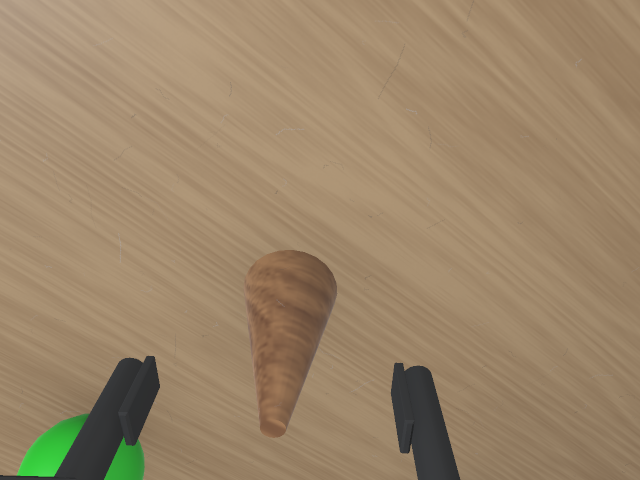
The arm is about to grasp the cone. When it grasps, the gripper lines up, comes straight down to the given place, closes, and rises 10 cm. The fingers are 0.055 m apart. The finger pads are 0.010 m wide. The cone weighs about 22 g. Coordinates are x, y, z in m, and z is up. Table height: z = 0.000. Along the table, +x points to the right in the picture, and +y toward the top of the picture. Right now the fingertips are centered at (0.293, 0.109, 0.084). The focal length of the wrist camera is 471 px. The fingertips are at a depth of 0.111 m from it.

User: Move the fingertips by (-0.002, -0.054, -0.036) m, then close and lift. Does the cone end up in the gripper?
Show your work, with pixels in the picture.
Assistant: Open fingertips: (209, 412) and (364, 417)
Their height above the table: 0.048 m
Way in: clear.
Between the pads: nothing. They close 0.007 m to the side of it.
Answer: No.

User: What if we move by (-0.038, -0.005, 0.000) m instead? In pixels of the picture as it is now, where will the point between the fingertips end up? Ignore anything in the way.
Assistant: (117, 387)

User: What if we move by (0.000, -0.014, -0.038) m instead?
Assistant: (288, 321)

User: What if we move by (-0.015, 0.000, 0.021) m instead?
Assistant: (187, 449)

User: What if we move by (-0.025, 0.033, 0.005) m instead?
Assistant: (134, 264)

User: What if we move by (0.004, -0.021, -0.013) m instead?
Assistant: (297, 396)
